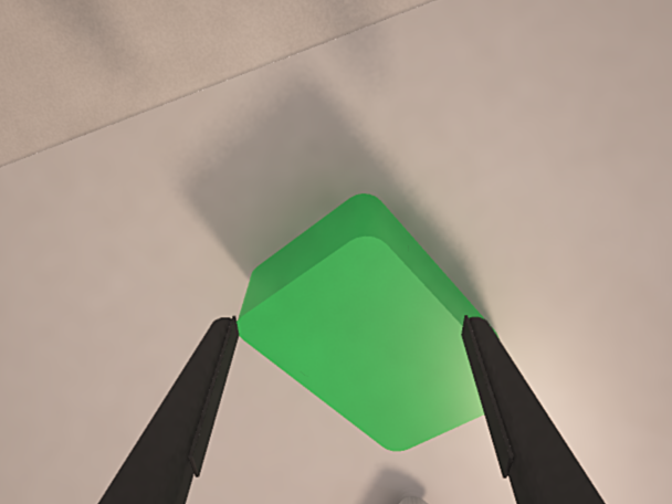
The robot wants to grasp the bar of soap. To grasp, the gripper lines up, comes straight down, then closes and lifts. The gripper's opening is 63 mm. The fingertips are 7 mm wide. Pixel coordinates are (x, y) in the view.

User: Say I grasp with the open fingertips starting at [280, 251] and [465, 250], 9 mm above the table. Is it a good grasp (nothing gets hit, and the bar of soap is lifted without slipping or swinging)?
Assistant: No.
